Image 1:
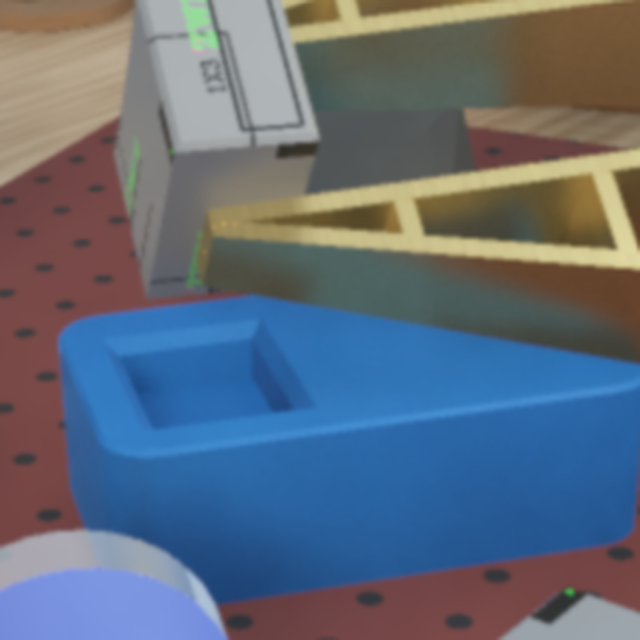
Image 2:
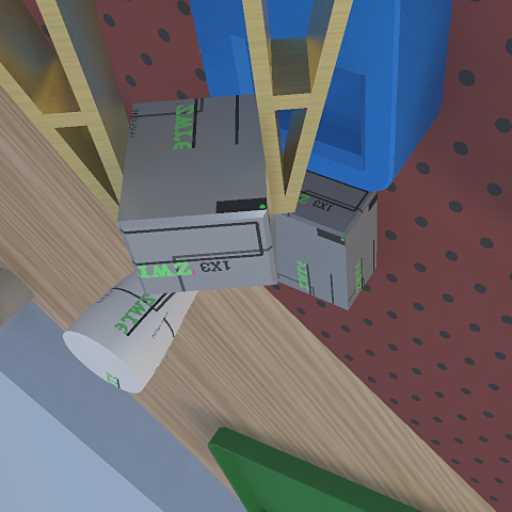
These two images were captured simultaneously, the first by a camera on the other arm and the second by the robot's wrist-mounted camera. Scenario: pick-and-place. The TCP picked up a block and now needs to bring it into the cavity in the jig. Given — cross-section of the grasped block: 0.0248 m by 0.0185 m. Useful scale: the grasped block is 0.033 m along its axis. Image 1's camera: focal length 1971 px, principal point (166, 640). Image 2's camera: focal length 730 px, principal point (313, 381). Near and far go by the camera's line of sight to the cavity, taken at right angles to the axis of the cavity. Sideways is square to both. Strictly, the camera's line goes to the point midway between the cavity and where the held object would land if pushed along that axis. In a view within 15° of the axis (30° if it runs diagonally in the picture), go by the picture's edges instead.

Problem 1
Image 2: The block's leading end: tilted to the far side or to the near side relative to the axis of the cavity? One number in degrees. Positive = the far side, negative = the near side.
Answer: +23
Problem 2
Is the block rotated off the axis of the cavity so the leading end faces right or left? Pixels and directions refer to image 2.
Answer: Left
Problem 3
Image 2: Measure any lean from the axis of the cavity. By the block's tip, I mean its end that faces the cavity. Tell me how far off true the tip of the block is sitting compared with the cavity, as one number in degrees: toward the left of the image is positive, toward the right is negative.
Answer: 24°
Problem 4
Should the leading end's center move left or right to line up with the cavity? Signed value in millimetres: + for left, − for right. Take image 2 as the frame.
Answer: -9.9
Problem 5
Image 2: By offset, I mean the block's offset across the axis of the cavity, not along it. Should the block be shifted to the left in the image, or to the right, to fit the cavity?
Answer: It should be shifted to the right.
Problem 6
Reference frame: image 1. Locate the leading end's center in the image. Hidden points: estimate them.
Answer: (194, 223)
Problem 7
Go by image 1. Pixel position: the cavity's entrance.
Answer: (205, 372)
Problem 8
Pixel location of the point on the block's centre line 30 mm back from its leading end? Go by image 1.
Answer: (225, 78)
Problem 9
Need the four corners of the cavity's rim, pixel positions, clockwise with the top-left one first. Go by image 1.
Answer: (117, 343), (251, 325), (298, 403), (155, 422)
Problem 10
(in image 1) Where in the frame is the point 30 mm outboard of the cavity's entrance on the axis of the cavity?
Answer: (197, 165)
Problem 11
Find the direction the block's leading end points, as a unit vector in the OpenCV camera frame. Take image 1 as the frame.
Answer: [-0.12, 0.42, 0.90]
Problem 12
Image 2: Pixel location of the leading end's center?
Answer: (206, 136)
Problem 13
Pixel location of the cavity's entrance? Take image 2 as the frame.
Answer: (300, 105)
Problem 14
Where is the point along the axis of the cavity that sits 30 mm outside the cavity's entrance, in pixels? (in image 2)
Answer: (221, 200)
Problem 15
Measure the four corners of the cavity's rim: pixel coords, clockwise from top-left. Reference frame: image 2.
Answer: (239, 45), (355, 80), (357, 161), (253, 126)
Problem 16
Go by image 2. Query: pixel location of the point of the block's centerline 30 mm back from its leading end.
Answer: (202, 246)
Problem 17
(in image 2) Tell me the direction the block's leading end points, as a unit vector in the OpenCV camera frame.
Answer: [-0.05, -0.83, 0.55]
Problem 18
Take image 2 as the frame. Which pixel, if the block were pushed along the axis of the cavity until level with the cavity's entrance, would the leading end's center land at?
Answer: (253, 84)
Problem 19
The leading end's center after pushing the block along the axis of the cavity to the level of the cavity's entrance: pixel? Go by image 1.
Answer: (198, 338)
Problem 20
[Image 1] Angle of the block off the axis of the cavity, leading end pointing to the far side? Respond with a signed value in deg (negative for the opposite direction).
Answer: +32
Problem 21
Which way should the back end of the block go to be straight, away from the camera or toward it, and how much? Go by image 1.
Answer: Away from the camera, 32 degrees.
